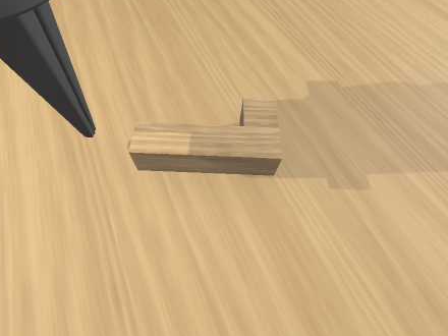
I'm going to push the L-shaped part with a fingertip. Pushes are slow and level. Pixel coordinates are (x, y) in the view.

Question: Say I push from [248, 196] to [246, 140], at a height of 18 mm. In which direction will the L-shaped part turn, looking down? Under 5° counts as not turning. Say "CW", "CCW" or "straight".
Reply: CCW
